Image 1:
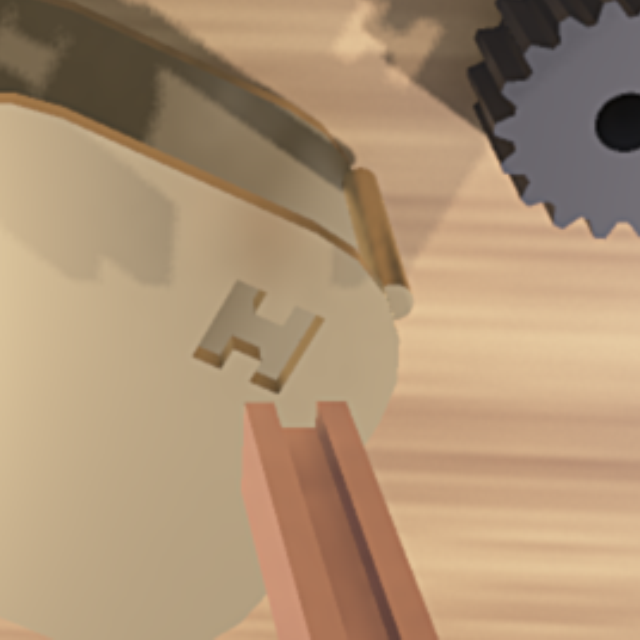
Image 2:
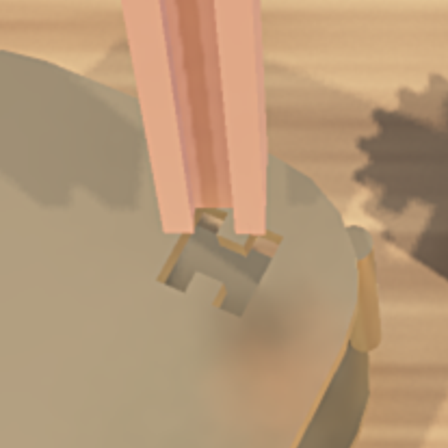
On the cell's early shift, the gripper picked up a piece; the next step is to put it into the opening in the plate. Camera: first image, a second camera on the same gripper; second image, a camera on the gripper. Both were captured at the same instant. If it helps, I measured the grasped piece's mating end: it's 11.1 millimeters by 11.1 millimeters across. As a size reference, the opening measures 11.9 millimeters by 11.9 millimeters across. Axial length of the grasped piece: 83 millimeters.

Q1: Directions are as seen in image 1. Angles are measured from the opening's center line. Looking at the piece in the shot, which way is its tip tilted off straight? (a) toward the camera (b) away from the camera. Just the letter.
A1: b

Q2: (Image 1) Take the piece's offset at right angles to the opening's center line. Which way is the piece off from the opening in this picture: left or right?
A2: right

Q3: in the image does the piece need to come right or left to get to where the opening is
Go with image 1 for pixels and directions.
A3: left

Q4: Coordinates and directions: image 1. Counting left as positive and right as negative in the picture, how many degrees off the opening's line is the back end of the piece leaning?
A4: -5°

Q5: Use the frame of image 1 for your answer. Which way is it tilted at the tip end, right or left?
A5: left

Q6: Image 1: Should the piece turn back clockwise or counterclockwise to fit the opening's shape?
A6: clockwise

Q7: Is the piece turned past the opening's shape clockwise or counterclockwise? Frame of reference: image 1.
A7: counterclockwise

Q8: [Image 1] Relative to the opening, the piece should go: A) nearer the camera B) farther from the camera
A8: A

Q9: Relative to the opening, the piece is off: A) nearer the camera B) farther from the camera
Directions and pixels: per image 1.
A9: B

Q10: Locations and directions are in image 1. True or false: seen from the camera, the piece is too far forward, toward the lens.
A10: False
